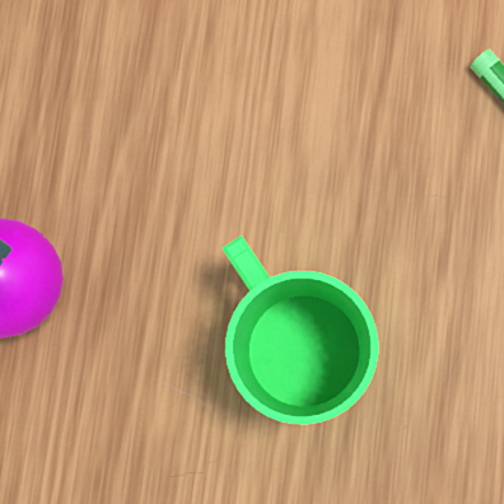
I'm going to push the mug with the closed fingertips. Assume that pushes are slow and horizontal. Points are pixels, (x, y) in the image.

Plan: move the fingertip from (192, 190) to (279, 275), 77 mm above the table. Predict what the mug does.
It slides, and turns clockwise by about 10° (seen from above).
